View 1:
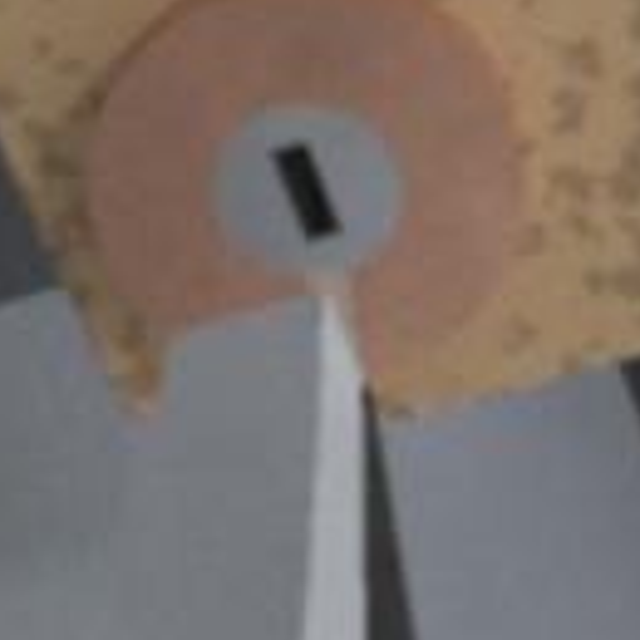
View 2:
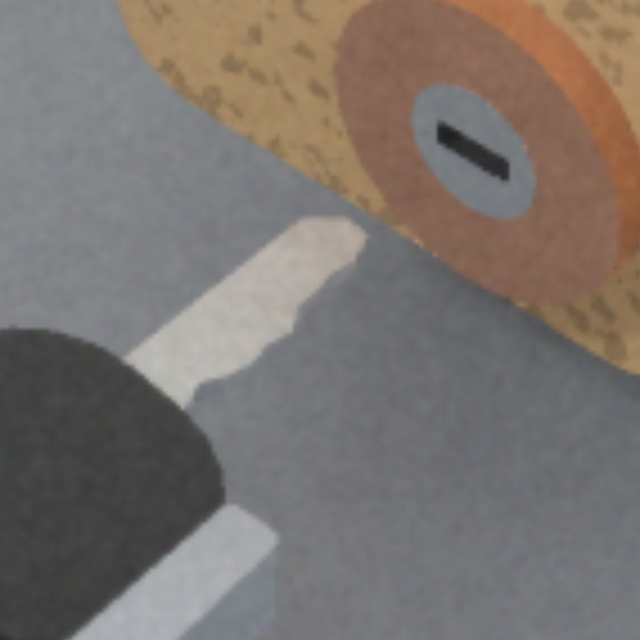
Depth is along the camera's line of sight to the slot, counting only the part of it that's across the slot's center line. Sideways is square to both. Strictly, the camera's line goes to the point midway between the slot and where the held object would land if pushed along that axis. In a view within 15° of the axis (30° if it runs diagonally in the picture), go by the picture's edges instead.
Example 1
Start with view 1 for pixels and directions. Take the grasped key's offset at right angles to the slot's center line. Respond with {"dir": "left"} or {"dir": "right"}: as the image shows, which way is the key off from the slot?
{"dir": "right"}
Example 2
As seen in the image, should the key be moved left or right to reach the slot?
Left
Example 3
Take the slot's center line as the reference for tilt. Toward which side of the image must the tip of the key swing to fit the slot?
Right
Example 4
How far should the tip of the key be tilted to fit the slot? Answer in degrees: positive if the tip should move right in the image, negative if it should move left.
+7°
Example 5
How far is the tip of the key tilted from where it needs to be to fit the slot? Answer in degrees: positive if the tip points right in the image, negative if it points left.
-7°
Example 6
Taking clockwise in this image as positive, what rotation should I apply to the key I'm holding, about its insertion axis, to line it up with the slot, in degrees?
-11°
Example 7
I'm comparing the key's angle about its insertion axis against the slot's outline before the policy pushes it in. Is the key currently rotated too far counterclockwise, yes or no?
No.
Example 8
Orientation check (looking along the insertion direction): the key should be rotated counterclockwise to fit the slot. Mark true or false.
True
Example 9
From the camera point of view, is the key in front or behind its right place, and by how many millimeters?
In front, 1.0 mm
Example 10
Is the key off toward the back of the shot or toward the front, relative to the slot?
Toward the front
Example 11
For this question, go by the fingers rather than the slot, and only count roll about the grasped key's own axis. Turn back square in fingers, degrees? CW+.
-11°
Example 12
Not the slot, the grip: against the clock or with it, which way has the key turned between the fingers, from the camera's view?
with
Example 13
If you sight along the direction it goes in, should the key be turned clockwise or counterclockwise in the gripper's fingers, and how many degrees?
Counterclockwise, 11 degrees
